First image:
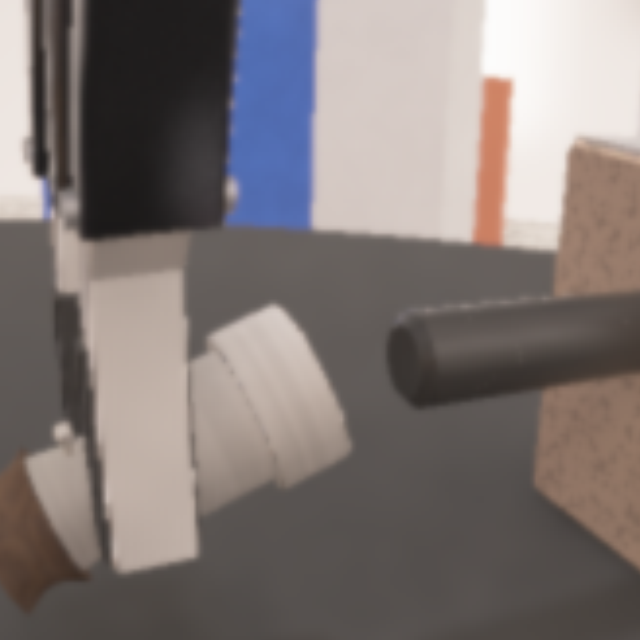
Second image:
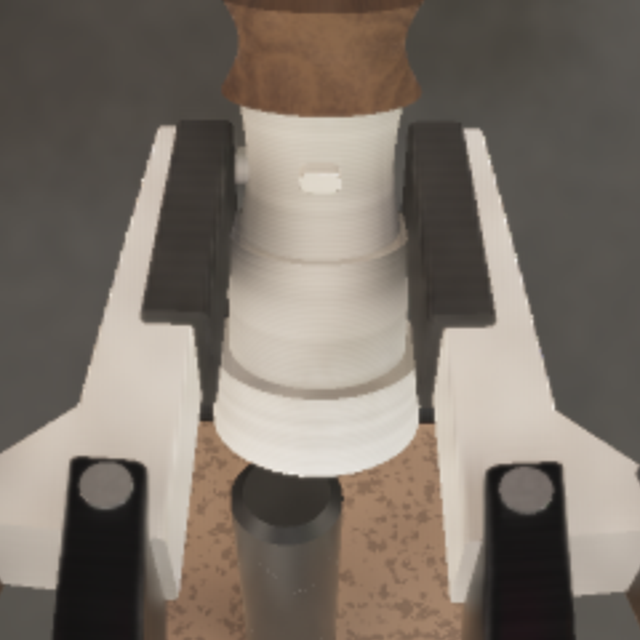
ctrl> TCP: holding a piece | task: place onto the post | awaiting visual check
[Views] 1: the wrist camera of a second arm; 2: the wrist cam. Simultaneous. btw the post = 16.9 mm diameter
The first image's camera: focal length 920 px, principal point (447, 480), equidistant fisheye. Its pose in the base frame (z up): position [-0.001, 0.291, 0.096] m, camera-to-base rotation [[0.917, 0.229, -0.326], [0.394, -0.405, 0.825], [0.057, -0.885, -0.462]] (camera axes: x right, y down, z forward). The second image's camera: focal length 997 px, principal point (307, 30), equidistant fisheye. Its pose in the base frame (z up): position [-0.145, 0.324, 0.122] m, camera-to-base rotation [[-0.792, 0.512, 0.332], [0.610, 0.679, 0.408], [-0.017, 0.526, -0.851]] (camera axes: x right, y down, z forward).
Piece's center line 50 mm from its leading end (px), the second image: (321, 65)
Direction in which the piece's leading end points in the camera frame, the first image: [0.84, -0.47, 0.27]
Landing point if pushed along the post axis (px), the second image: (315, 475)
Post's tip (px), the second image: (286, 490)
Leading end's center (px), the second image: (316, 416)
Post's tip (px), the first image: (402, 361)
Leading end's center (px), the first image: (308, 381)
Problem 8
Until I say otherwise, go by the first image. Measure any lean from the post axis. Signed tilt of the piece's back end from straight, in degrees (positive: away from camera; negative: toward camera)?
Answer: +8°
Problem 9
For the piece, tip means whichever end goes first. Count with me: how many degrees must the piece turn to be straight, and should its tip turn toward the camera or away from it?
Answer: 8 degrees, away from the camera.
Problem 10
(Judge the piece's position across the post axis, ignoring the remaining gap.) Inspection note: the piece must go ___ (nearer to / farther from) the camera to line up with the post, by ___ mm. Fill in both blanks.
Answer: Nearer to, 5 mm
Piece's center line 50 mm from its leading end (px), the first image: (41, 522)
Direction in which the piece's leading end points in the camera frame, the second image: [-0.01, 0.98, 0.21]
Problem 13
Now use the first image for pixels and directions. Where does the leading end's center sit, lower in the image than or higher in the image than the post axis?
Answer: Lower
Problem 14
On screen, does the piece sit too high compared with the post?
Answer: No
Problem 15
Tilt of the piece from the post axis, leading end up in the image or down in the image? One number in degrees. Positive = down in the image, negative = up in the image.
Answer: -18
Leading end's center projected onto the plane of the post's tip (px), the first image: (391, 369)
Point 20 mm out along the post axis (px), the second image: (284, 412)
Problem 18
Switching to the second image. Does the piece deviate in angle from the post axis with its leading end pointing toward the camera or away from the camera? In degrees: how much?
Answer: Toward, 20°
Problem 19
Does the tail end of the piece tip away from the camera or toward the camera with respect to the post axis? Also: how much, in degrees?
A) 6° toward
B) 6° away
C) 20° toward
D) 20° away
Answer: D
